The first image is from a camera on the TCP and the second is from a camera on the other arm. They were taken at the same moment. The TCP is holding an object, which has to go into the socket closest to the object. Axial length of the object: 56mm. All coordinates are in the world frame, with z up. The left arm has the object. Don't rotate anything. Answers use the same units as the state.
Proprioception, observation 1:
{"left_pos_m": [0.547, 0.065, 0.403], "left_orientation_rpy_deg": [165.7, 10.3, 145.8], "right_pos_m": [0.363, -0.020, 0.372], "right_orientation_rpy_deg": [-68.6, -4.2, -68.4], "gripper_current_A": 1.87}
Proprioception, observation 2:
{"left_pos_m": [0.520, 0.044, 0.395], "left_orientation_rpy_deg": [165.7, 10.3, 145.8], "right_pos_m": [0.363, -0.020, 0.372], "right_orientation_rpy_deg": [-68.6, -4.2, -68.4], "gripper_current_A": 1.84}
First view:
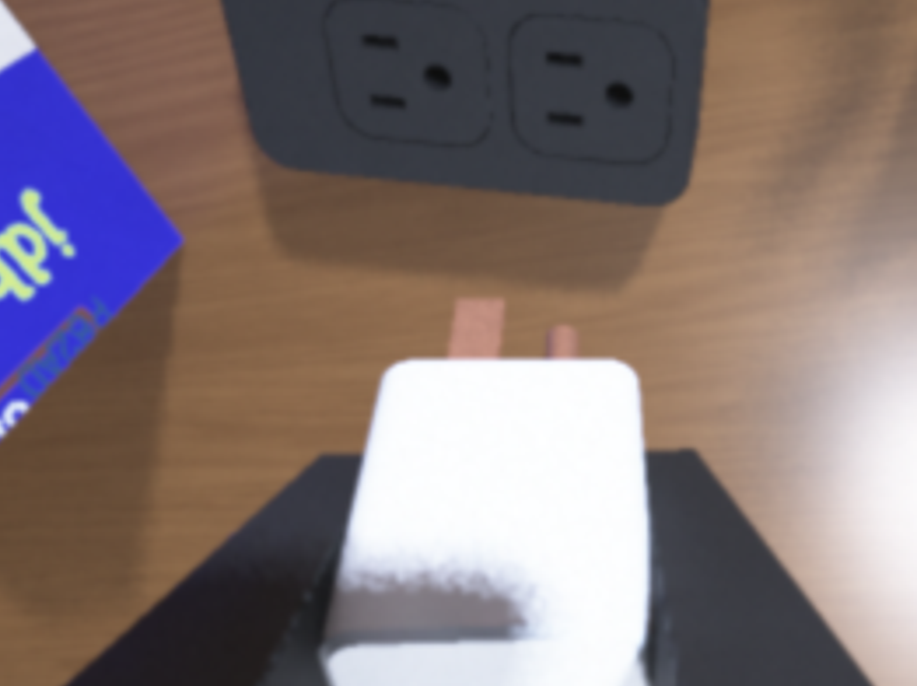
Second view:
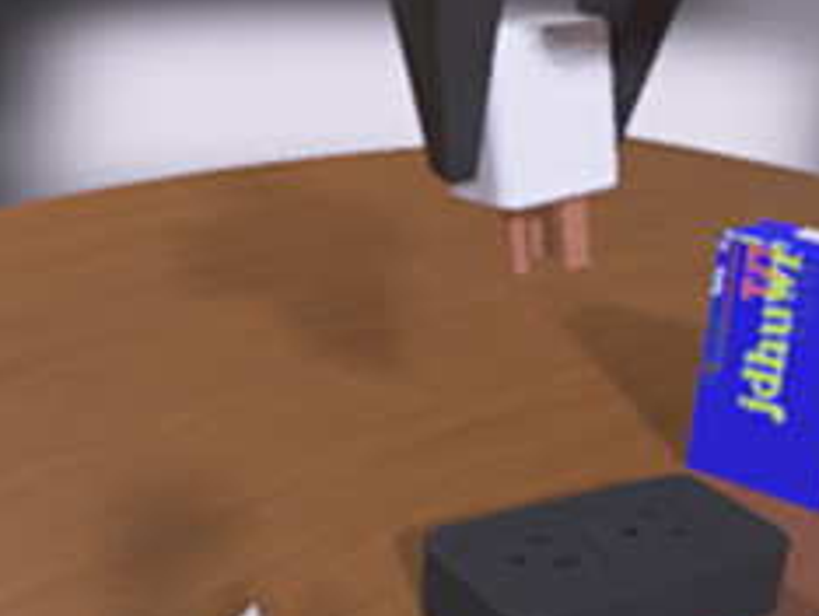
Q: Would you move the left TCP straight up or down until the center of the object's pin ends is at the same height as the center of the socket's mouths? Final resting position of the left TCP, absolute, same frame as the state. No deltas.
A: [0.520, 0.044, 0.322]
